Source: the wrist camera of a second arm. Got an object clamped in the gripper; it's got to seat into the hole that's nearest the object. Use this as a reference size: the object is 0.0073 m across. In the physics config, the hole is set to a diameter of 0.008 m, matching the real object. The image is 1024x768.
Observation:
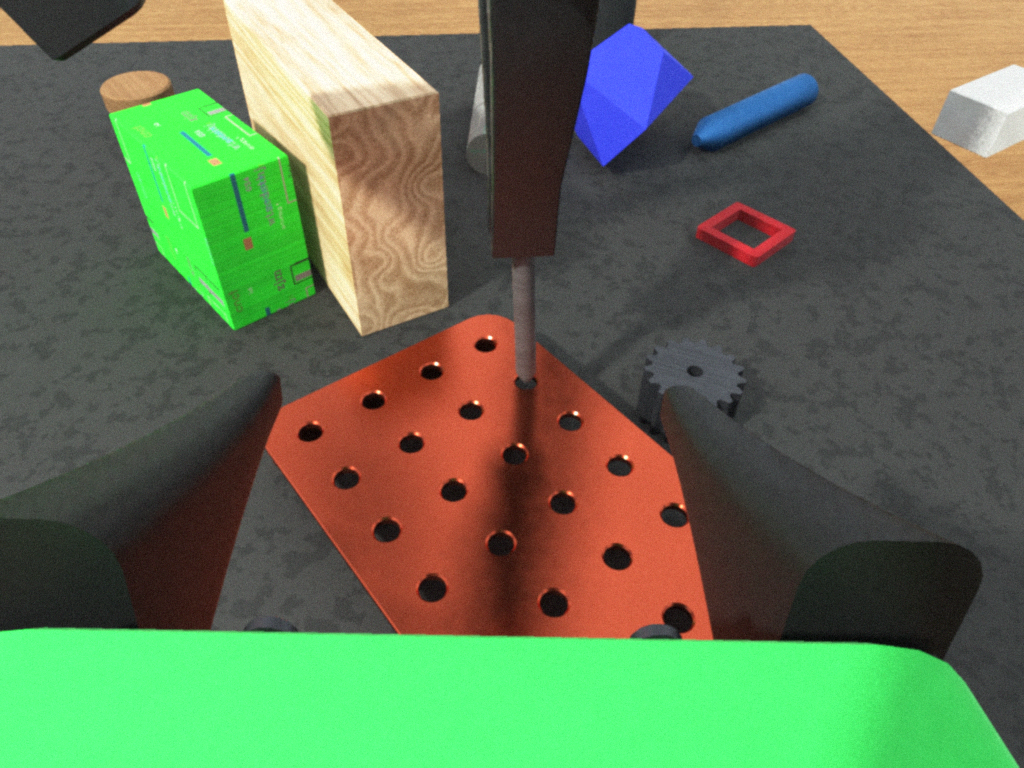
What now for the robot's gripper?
Swing the object's top 3 deg to the right and 5 deg toward the viewer, pivoting on its tip. Then guide it straight in.
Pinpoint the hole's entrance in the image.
(525, 380)
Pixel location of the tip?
(526, 380)
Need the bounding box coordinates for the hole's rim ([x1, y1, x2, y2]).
[514, 372, 537, 388]
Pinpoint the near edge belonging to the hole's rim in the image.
(525, 388)
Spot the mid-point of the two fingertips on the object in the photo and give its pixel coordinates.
(520, 239)
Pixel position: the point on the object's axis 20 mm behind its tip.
(525, 335)
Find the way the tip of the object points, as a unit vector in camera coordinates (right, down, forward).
[0.03, 0.76, 0.64]
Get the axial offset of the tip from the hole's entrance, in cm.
0.03
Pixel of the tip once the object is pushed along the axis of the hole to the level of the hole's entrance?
(526, 381)
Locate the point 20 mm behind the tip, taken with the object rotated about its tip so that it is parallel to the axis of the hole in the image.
(528, 338)
